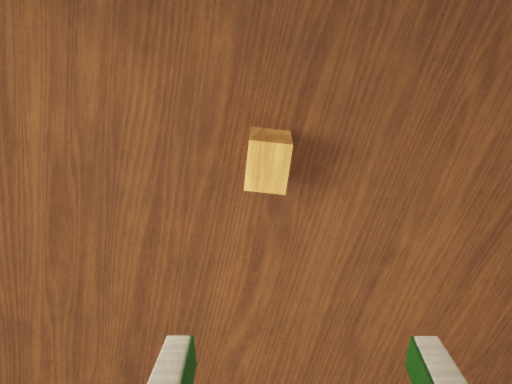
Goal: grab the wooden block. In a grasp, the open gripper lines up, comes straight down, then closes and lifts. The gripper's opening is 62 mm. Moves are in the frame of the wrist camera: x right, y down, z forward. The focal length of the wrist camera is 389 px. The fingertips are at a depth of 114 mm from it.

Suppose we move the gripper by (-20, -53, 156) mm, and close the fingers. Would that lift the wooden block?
No

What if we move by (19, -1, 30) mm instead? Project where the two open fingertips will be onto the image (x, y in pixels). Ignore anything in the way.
(259, 313) and (428, 314)

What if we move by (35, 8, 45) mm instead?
(297, 325) and (449, 326)

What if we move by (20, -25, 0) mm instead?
(263, 264) and (476, 263)
